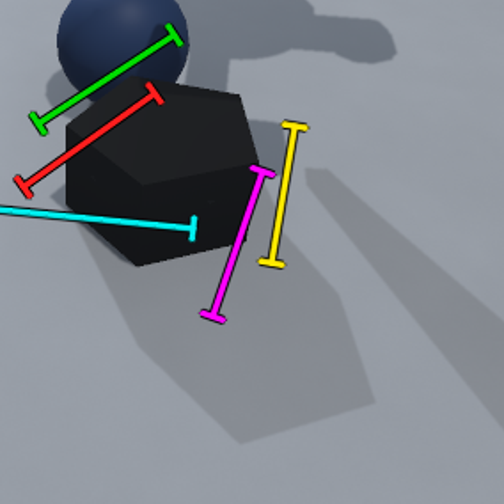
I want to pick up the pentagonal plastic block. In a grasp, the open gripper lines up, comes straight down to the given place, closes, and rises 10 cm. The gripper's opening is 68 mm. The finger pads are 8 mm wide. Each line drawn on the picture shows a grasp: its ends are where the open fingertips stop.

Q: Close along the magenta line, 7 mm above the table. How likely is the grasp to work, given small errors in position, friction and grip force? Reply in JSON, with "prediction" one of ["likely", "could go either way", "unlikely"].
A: {"prediction": "unlikely"}
